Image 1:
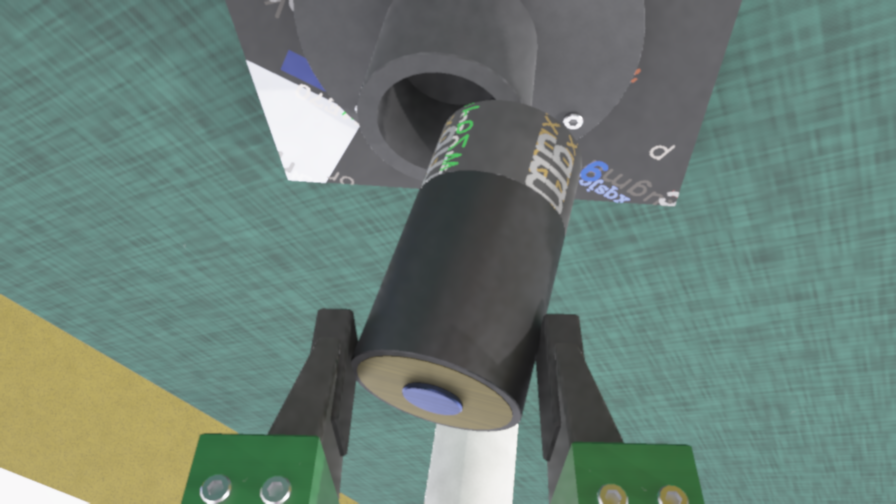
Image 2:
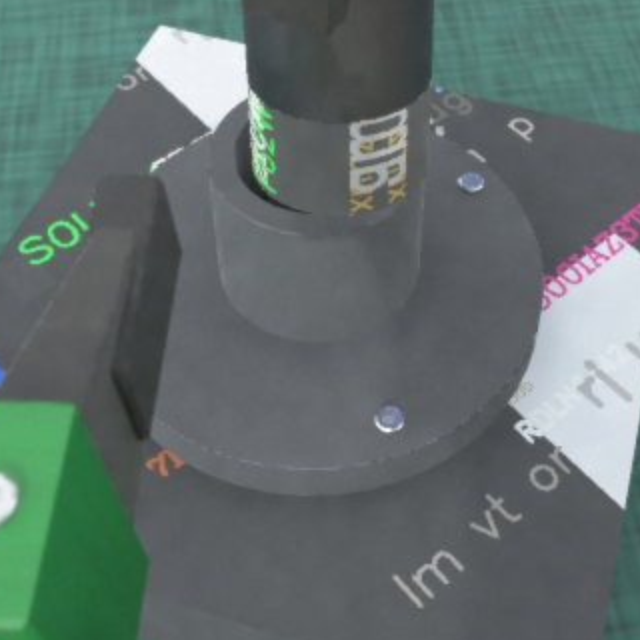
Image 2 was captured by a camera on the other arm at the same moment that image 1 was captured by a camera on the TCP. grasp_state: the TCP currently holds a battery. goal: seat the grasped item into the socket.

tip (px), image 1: (510, 152)
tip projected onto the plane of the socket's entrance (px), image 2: (341, 232)
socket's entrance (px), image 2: (317, 150)
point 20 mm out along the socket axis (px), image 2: (316, 81)
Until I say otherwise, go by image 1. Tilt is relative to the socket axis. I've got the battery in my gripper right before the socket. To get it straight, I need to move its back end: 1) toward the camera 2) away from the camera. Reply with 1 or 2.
1
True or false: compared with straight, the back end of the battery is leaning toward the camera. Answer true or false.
false
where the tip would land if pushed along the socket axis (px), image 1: (517, 94)
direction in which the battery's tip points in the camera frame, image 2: [-0.02, 0.84, 0.55]
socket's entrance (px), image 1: (441, 126)
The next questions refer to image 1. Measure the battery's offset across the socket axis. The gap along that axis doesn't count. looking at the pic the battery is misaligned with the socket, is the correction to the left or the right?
to the left
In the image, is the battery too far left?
No
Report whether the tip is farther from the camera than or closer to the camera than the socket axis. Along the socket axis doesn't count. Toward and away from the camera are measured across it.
closer
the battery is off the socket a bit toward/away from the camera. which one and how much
toward, 14.8 mm
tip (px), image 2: (341, 161)
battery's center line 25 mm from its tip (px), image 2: (339, 47)
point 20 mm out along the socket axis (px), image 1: (430, 180)
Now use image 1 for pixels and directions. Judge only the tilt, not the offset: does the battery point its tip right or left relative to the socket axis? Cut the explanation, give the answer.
right
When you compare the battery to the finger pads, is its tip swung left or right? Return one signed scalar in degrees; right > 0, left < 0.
15
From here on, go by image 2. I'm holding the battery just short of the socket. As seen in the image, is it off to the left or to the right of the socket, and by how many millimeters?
To the right, 4.6 mm
